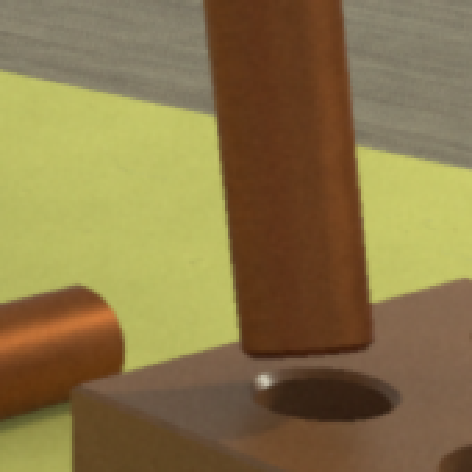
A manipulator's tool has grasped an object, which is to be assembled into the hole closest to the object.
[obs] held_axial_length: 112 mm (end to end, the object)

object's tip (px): [308, 353]
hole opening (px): [324, 394]
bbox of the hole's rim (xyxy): [257, 370, 392, 418]
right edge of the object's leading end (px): [367, 349]
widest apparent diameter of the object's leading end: 116 px
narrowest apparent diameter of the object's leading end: 8 px
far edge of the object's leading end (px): [311, 349]
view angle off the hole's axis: 69 degrees
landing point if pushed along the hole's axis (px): [307, 396]
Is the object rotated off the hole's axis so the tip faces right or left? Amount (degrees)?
right, 8 degrees
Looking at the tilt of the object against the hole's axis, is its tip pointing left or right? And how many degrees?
right, 8 degrees
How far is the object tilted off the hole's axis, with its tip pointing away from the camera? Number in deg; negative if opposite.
-16
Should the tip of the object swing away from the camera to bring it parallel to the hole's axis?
yes
